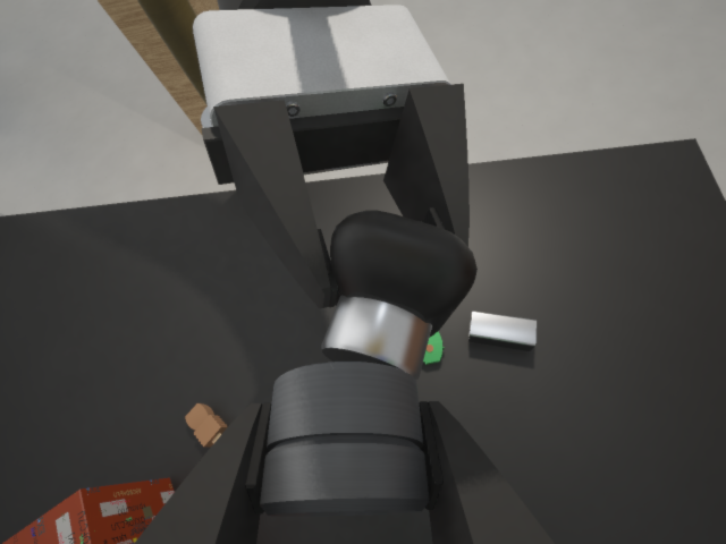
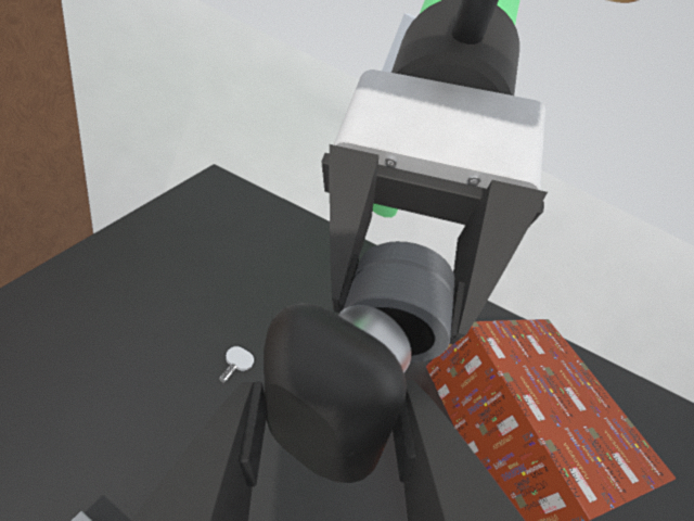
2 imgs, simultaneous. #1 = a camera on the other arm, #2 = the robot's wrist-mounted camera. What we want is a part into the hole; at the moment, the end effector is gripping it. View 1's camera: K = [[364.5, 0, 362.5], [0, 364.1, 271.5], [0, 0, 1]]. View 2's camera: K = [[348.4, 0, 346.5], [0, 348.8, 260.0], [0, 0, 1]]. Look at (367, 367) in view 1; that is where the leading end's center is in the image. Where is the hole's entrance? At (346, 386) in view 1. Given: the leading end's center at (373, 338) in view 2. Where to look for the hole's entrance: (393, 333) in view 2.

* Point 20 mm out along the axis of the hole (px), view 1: (346, 320)
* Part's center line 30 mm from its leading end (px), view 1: (397, 275)
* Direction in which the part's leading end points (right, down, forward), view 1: [-0.31, 0.85, -0.43]
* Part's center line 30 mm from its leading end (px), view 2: (320, 405)
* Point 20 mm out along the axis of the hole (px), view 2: (381, 387)
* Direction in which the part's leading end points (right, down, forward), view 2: [0.55, -0.46, 0.70]
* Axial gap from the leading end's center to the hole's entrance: 5 mm
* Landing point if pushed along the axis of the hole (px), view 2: (376, 326)
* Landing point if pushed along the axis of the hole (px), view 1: (368, 385)
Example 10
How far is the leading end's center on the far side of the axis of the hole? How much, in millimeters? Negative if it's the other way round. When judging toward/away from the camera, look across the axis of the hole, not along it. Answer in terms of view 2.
-2
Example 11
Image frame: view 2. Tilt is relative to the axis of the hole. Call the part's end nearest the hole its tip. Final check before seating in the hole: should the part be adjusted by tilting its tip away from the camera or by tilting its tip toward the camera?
It should be adjusted by tilting its tip 10° toward the camera.
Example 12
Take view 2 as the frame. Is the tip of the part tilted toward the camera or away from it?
away
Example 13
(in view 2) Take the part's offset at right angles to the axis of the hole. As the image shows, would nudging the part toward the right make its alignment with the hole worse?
No
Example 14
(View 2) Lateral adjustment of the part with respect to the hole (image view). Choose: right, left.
Right
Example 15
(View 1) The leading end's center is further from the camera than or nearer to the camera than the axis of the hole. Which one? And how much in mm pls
Nearer, 1 mm
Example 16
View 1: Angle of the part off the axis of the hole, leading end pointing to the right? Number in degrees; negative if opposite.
-19
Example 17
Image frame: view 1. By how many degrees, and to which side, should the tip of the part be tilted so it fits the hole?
19° to the right
